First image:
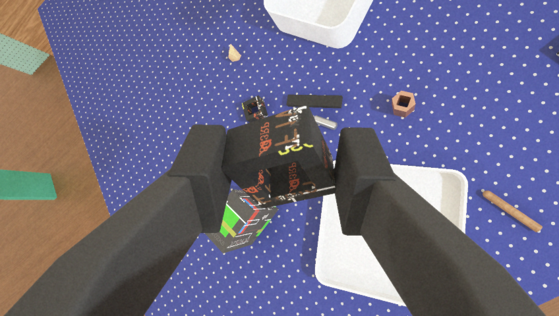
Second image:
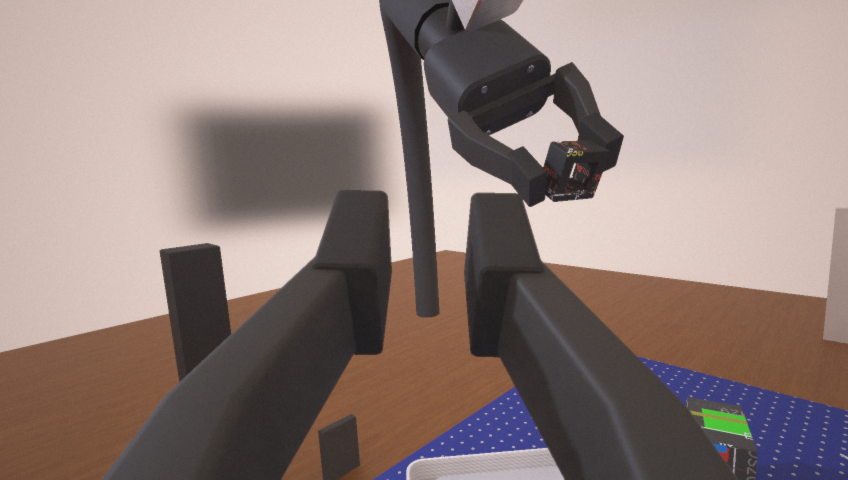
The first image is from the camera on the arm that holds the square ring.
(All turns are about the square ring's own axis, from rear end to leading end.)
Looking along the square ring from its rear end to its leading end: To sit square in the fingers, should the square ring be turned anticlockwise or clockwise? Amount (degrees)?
Clockwise, 24°

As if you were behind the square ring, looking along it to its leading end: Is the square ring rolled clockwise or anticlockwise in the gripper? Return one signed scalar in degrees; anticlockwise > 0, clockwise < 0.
+24

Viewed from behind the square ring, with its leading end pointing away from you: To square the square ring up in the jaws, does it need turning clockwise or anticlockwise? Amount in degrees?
Clockwise, 24°

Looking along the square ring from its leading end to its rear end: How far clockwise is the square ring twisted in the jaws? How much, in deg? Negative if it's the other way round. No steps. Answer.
+24
